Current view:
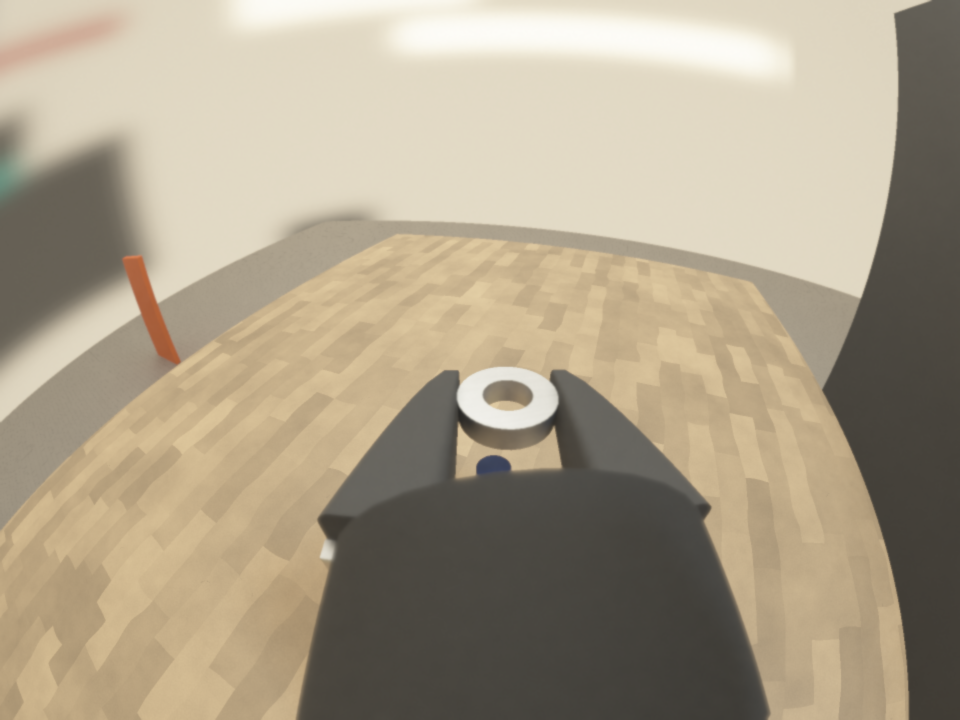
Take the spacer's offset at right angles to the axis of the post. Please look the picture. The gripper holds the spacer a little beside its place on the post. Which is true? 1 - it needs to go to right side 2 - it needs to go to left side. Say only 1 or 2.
2
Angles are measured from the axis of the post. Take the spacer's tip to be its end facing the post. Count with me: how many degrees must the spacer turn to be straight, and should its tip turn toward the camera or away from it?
2 degrees, away from the camera.
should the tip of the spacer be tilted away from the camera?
yes
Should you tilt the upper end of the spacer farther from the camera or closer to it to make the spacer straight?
closer
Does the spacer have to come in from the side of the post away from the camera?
Yes
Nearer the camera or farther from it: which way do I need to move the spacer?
Nearer the camera.
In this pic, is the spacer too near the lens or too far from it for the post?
Too far
